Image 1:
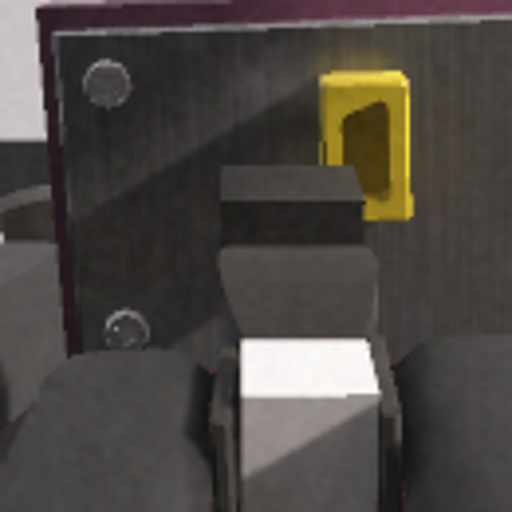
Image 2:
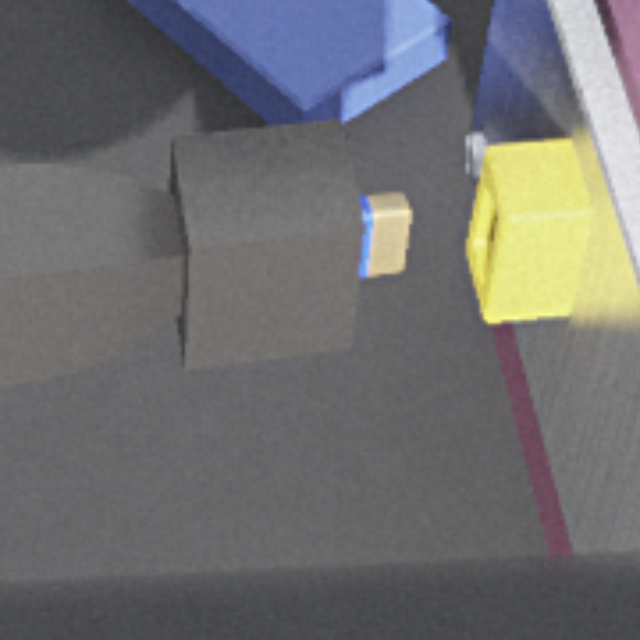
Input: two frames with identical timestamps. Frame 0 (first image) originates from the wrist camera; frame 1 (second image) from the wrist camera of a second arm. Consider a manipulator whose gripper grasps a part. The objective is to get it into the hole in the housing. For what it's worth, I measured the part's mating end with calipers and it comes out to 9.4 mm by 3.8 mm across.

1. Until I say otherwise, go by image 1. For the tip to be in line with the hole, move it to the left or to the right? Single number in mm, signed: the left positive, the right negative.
-8.3

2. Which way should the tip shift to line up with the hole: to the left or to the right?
Right

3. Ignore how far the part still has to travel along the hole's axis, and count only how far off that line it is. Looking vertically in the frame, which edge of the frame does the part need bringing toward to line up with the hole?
The top edge

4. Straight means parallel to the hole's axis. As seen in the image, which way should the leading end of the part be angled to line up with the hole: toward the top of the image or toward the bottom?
bottom
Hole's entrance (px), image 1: (366, 153)
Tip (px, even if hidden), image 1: (286, 247)
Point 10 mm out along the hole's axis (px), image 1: (371, 169)
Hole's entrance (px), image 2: (484, 234)
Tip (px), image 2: (403, 227)
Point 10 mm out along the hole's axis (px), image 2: (376, 244)
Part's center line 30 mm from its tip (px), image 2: (81, 267)
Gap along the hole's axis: 5.0 mm
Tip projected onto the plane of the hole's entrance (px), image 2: (455, 222)
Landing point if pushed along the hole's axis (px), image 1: (286, 236)
